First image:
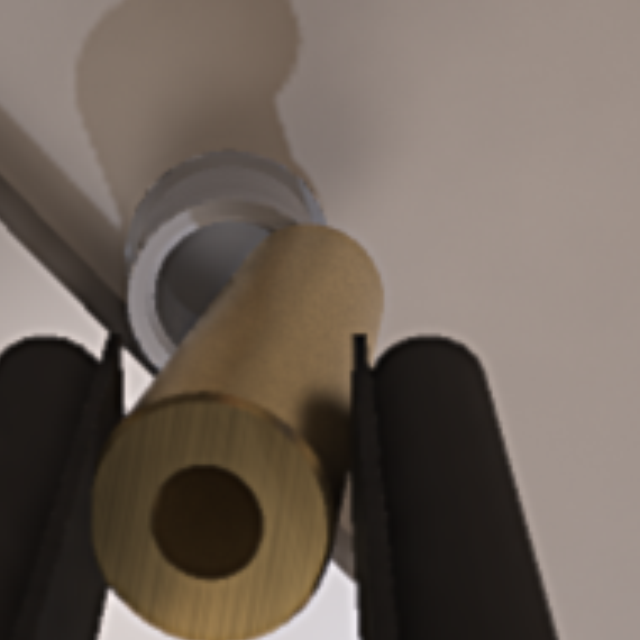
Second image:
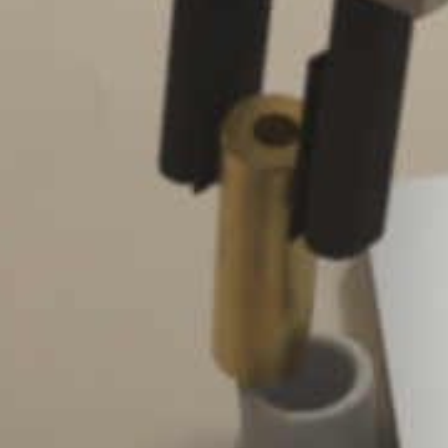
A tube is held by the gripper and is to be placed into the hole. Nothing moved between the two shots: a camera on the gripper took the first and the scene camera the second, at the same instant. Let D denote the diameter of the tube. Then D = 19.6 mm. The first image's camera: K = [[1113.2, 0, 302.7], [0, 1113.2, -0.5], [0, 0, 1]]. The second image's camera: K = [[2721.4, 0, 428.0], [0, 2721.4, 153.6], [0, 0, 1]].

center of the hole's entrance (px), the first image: [228, 297]
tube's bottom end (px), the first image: [309, 297]
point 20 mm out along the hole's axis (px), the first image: [228, 354]
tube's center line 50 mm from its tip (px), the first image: [238, 454]
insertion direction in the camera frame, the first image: [-0.07, -0.07, 1.00]
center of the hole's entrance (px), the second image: [304, 373]
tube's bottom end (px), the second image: [260, 346]
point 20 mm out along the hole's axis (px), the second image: [297, 296]
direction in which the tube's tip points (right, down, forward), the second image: [-0.09, 0.68, 0.73]
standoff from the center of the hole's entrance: 2.1 mm
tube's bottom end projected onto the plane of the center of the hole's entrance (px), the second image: [260, 354]
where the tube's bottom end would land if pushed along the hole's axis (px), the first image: [308, 292]
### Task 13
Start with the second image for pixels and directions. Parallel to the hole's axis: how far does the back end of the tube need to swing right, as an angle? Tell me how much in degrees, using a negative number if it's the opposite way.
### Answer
-6
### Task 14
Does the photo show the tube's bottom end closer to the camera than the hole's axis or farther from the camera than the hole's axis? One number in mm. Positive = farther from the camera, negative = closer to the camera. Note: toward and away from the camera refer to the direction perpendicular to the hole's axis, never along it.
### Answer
6.8
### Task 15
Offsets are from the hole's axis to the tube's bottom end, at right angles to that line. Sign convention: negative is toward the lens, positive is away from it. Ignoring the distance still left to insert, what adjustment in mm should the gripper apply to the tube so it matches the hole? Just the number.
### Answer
-6.8
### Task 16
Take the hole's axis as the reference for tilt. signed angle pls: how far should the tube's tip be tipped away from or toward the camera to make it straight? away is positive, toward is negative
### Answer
-10°
